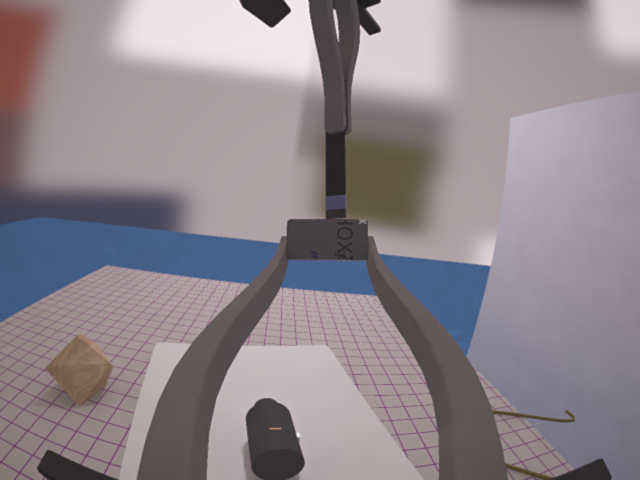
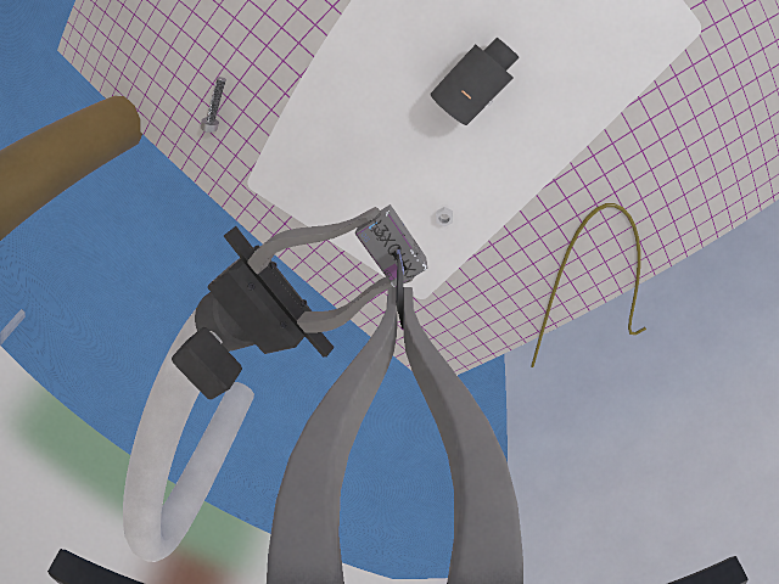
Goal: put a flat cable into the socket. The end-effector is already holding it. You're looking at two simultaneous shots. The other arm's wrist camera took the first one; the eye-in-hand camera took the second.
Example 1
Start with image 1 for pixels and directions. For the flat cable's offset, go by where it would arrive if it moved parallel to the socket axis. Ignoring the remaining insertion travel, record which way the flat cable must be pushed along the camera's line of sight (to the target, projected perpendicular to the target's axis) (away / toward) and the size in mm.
Toward, 2 mm
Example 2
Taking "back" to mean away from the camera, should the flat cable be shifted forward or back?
forward
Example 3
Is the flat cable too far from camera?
Yes
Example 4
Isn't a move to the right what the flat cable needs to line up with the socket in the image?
Yes
